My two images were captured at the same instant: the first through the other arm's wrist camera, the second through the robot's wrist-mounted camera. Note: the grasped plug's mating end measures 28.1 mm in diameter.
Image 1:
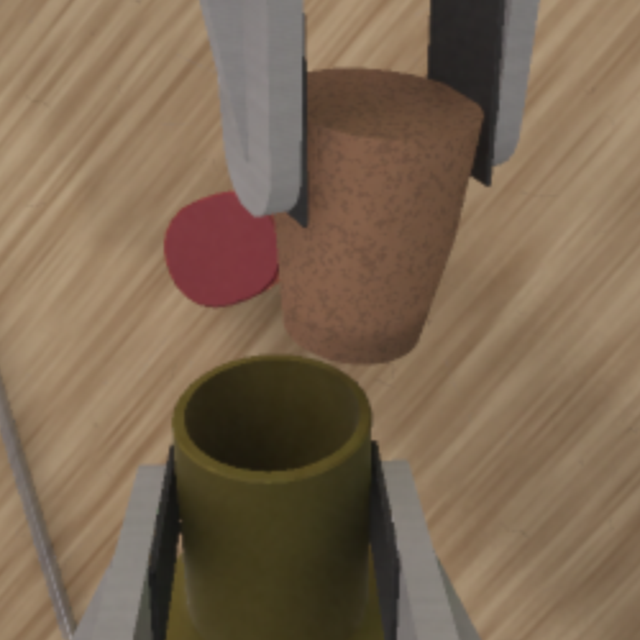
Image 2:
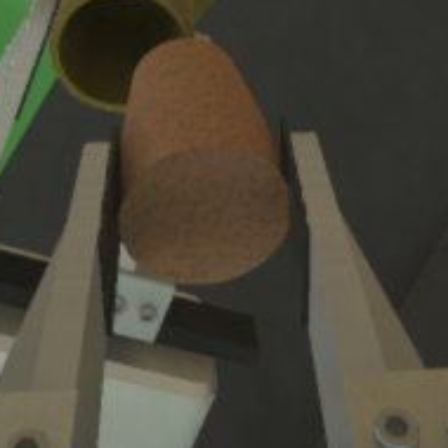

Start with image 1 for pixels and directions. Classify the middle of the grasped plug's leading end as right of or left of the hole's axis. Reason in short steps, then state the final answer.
Leading end at [351, 323], hole at [272, 410]
Gap along the axis ≈ 13.5 mm
Pushed straight in, it lands at [350, 391]
Its miss has a component of 79.0 px right
Scale that way ≈ 6.03 px/mm
Offset = 79.0 / 6.03 = 13.1 mm
Answer: Right
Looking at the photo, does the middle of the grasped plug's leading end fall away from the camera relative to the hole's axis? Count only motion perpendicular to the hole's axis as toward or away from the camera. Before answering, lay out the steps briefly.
Image 1: leading end at [351, 323], hole at [272, 410]
Image 2: leading end at [184, 84], hole at [122, 50]
Let g be the gap along the axis, d the offset away from image 1's camera, and s the offset to the right in image 1
s ≈ 13.1 mm
In image 1 it looks 13.2 mm out along the axis: 0.79 g + 0.62 d - 0.03 s = 13.2
In image 2 it looks 5.7 mm out along the axis: 0.5 g - 0.83 d + 0.23 s = 5.7
Solving: g = 13.4 mm, d = 4.8 mm
Answer: Yes
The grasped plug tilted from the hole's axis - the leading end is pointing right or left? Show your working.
Leading end at [351, 323]
30 mm back along its center line: [373, 154]
If it were straight, that would be at [353, 153]
The difference has a component of 20.2 px right
At about 6.71 px/mm, that's 20.2 / 6.71 = 3.0 mm
Its rear end leans asin(3.0 / 30) = 6° that way, so its leading end points left
Answer: Left
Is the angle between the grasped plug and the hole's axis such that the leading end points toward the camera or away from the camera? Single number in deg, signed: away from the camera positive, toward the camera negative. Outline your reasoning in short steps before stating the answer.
Leading end at [351, 323]
30 mm back along its center line: [373, 154]
If it were straight, that would be at [353, 153]
The difference has a component of 0.8 px toward the camera
At about 2.63 px/mm, that's 0.8 / 2.63 = 0.3 mm
Its rear end leans asin(0.3 / 30) = 1° that way, so its leading end points away from the camera
Answer: 1
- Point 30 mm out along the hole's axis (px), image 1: [266, 249]
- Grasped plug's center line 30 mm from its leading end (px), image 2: [200, 182]
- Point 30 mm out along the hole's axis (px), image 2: [112, 130]
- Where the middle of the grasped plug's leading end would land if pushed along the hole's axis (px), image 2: [184, 51]
